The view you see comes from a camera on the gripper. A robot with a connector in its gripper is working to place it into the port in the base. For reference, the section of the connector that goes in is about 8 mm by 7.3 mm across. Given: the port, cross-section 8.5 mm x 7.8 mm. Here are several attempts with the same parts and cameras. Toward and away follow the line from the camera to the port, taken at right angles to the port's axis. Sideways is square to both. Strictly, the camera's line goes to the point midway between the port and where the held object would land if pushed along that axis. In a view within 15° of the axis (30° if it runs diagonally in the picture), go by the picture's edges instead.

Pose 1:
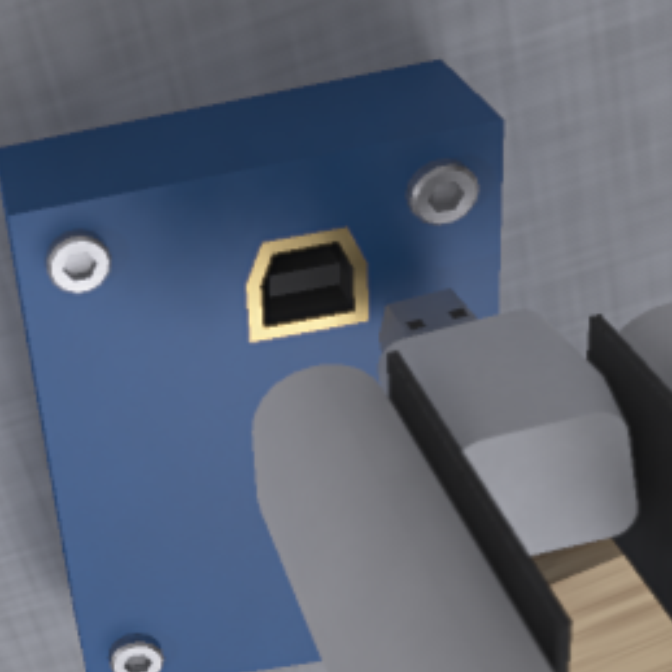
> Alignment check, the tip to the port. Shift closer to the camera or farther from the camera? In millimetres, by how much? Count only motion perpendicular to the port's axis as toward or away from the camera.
7.5 mm closer
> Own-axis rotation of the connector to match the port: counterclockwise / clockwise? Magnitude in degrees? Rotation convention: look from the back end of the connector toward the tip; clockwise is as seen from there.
6° clockwise
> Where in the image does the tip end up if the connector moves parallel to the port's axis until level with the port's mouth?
(405, 304)
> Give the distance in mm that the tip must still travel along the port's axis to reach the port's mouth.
5.1 mm

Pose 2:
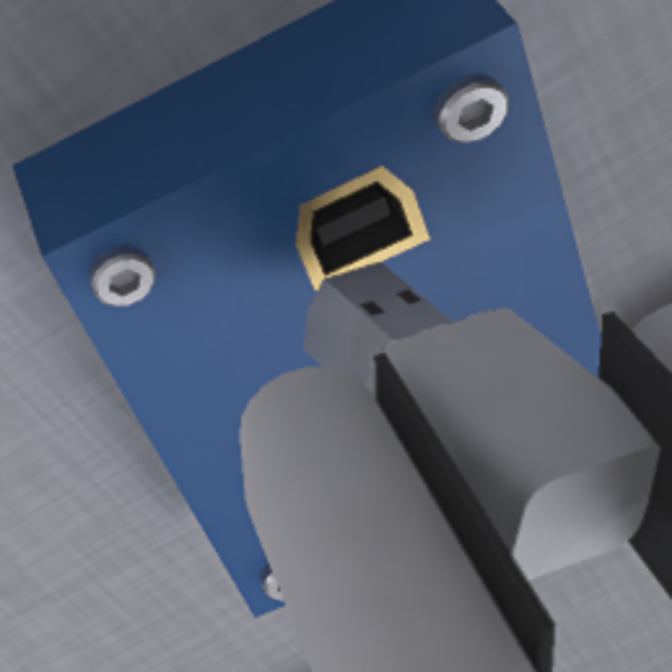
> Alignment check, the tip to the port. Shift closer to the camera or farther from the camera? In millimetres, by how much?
0.9 mm closer
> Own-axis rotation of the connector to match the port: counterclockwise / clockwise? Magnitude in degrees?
24° counterclockwise
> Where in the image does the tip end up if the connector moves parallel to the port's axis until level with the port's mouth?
(318, 256)
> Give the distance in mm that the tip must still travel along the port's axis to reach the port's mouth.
7.0 mm

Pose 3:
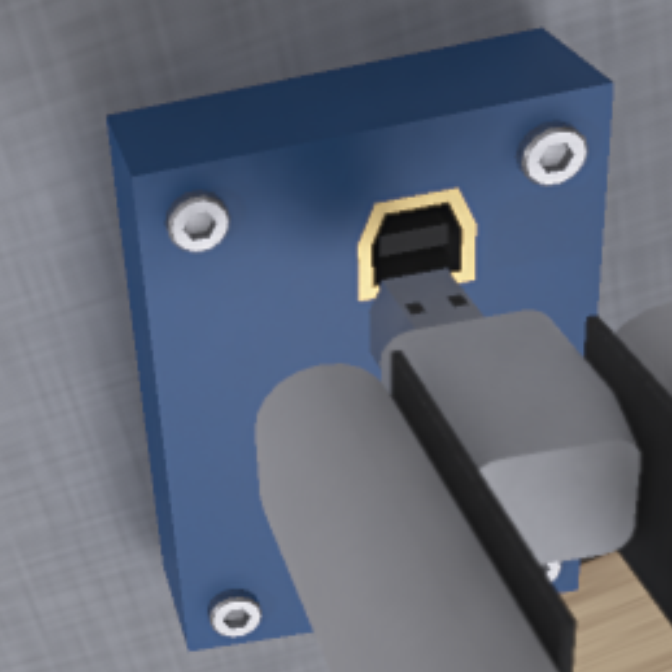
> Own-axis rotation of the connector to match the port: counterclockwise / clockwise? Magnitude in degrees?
0°
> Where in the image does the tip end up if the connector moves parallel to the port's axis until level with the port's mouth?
(374, 252)
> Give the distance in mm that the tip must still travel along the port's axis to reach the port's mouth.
11.1 mm

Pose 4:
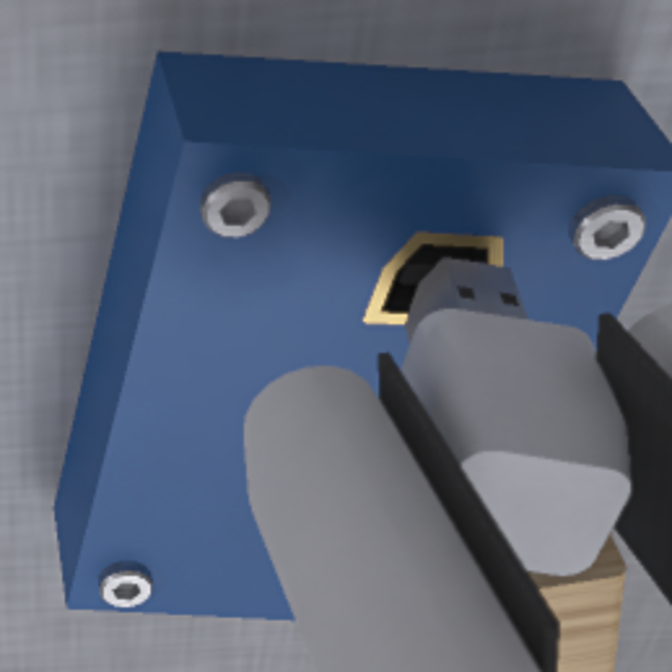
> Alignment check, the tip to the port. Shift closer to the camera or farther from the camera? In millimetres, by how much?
0.9 mm closer
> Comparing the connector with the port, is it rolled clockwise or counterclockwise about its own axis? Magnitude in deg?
0°
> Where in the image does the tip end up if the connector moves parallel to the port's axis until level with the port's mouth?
(455, 282)
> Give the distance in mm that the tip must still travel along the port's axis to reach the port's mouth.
2.0 mm

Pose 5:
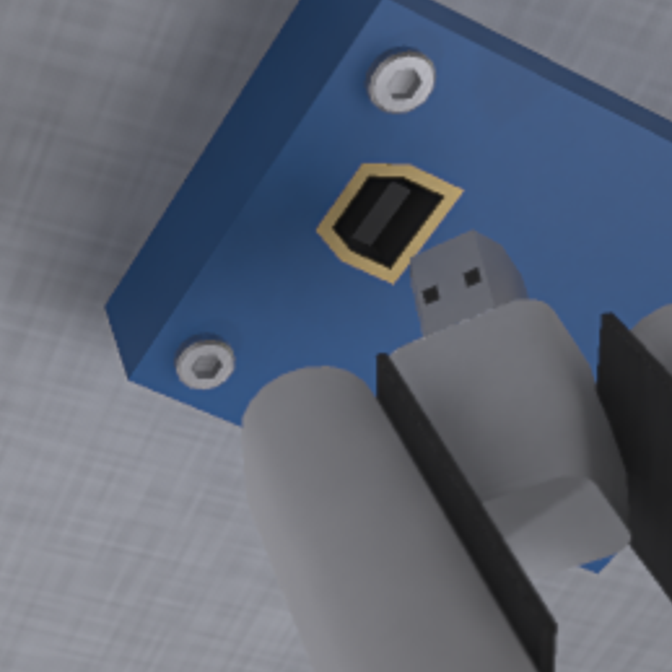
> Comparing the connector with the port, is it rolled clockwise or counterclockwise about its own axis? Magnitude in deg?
25° clockwise
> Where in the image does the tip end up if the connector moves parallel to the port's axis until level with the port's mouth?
(411, 208)
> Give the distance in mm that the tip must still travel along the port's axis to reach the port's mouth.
12.2 mm

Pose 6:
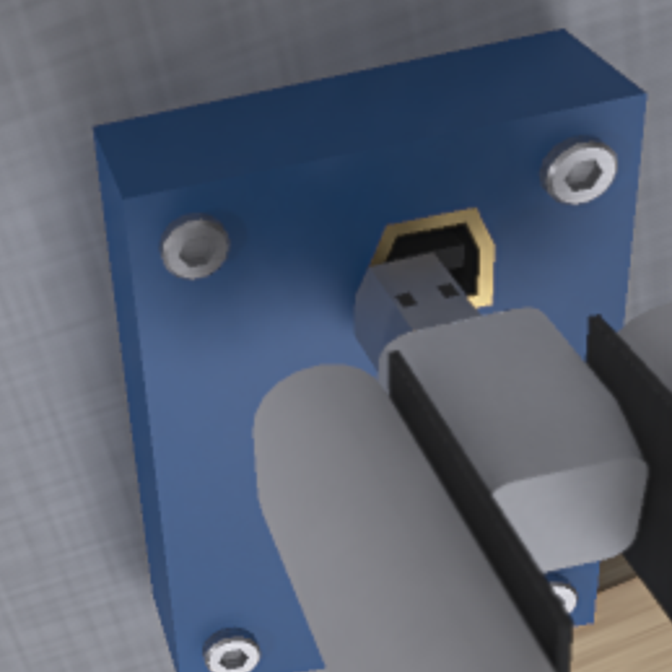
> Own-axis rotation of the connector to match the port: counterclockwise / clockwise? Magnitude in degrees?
0°
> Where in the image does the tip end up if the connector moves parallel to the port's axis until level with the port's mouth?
(396, 288)
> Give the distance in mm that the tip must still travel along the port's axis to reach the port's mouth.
0.7 mm
